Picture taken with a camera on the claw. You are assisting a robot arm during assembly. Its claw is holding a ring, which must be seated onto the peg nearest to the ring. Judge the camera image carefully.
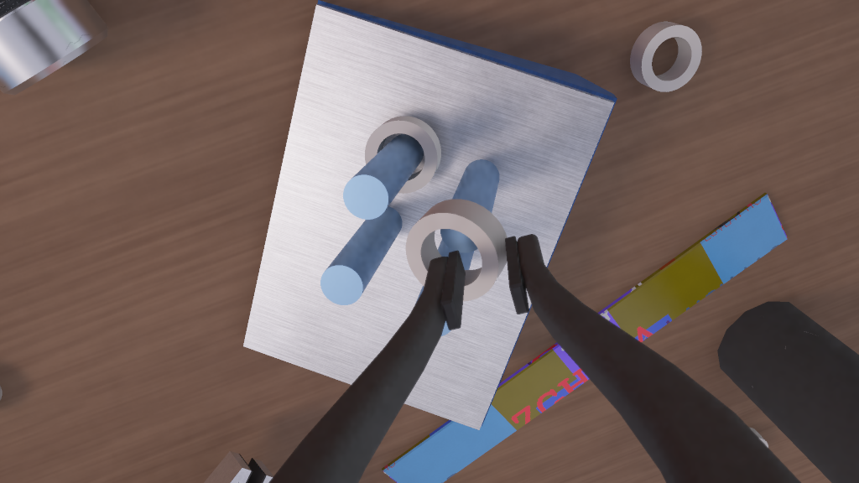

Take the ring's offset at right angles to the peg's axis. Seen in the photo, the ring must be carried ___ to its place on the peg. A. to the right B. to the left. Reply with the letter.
B

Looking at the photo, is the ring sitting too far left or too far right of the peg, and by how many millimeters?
Too far right, 0.8 mm

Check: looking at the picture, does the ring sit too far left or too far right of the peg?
Too far right

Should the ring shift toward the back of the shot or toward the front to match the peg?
Toward the front

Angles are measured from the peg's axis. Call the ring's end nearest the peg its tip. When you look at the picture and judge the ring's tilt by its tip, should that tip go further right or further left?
The tip should go further left.

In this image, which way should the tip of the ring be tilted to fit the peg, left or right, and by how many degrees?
Left, 11 degrees

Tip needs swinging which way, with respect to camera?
Away from the camera.

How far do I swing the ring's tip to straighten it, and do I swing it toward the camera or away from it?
10°, away from the camera
